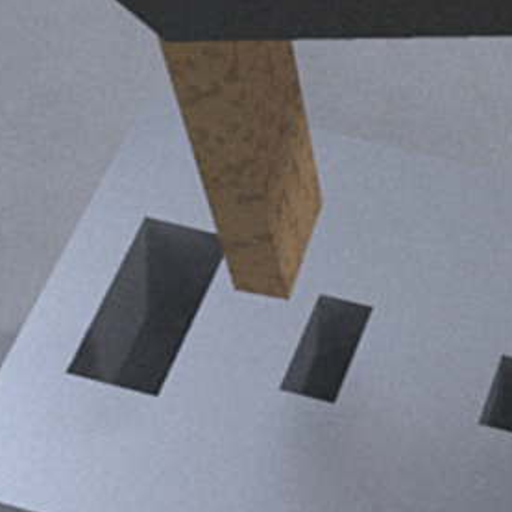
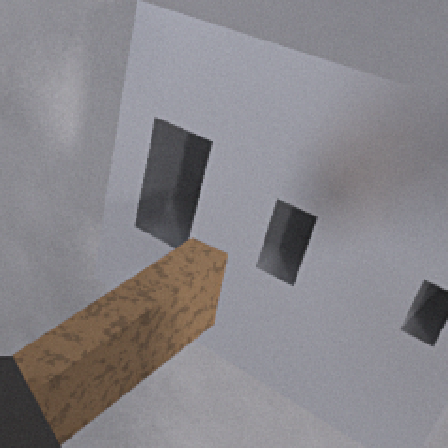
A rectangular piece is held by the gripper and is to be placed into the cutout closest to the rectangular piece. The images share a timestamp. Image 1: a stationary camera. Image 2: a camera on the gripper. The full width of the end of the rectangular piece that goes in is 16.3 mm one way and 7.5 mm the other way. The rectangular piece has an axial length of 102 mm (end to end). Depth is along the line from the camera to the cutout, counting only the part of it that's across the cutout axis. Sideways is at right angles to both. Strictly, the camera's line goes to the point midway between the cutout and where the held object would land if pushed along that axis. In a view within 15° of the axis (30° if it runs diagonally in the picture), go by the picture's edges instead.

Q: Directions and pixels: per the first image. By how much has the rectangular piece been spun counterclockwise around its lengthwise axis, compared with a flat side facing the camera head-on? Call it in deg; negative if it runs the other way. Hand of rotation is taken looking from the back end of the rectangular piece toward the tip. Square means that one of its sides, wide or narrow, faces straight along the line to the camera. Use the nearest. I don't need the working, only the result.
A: -28
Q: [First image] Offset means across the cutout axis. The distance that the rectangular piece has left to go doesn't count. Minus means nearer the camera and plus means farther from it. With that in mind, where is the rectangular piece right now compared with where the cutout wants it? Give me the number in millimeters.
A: +2 mm
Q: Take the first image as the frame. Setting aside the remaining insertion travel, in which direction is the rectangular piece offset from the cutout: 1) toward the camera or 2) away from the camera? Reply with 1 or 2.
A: 2
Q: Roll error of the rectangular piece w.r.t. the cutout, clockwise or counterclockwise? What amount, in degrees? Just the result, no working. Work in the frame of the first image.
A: counterclockwise, 4°
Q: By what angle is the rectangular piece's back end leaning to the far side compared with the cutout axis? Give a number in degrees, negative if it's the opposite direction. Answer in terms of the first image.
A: 0
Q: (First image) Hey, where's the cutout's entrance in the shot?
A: (327, 347)
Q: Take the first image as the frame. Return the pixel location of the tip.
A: (279, 246)
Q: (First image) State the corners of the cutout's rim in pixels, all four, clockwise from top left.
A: (319, 293), (373, 306), (334, 404), (278, 389)
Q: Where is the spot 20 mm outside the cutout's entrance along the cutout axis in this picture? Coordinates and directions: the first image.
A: (310, 270)
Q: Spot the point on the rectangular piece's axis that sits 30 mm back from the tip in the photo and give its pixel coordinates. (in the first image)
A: (242, 94)
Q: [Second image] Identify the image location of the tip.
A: (203, 281)
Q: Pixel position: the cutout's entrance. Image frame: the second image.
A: (285, 243)
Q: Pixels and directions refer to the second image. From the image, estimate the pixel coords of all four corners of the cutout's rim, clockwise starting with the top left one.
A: (277, 198), (318, 217), (293, 286), (255, 266)
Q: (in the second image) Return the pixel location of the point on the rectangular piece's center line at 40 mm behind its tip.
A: (62, 382)
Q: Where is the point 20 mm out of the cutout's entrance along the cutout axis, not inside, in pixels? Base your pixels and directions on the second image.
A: (232, 282)
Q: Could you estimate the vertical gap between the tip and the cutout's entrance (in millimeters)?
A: 24 mm
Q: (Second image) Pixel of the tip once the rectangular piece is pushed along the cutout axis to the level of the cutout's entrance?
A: (268, 234)
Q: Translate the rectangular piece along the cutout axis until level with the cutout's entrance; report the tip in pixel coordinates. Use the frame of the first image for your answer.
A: (302, 341)
